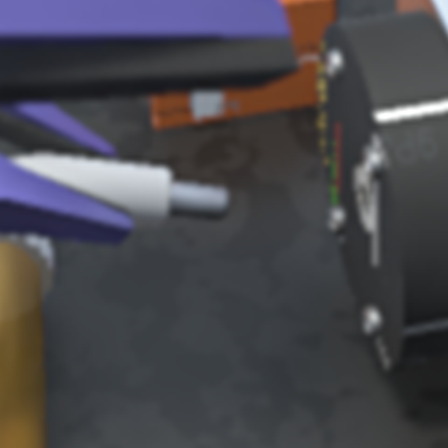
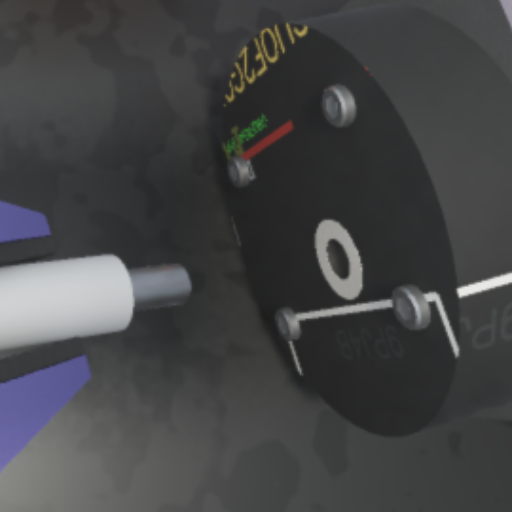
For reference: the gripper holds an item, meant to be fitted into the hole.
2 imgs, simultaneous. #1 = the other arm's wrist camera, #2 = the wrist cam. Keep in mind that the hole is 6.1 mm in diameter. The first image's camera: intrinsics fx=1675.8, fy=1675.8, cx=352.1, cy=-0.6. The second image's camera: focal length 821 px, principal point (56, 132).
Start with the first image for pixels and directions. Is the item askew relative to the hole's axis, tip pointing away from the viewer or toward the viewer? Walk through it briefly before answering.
If it were straight, the item would be seen about 84° from end-on
It's seen about 77° from end-on
Its tail end leans 84 - 77 = 7° toward the viewer, so its tip points away from the viewer
Answer: Away

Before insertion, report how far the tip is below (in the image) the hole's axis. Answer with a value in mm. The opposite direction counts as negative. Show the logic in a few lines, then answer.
Tip at (226, 205), hole at (365, 198)
Gap along the axis ≈ 23.9 mm
Pushed straight in, it lands at (361, 182)
Its miss has a component of 17.0 px toward the top of the picture
Scale that way ≈ 5.8 px/mm
Offset = 17.0 / 5.8 = 2.9 mm
Answer: -2.9

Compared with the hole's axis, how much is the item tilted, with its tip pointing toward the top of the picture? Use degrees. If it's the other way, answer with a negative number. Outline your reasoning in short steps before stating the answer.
Tip at (226, 205)
20 mm back along its center line: (110, 192)
If it were straight, that would be at (109, 225)
The difference has a component of 32.3 px toward the top of the picture
At about 5.97 px/mm, that's 32.3 / 5.97 = 5.4 mm
Its tail end leans asin(5.4 / 20) = 16° that way, so its tip points toward the bottom of the picture
Answer: -16
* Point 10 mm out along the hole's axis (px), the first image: (308, 208)
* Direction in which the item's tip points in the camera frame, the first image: [0.95, 0.14, 0.28]
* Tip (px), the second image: (183, 282)
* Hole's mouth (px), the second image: (338, 259)
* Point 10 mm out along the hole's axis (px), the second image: (275, 276)
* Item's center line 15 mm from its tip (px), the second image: (86, 296)
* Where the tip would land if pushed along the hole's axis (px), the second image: (338, 241)

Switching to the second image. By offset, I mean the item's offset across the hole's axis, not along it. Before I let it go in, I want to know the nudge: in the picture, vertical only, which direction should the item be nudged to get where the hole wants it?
Down

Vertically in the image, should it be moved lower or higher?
Lower
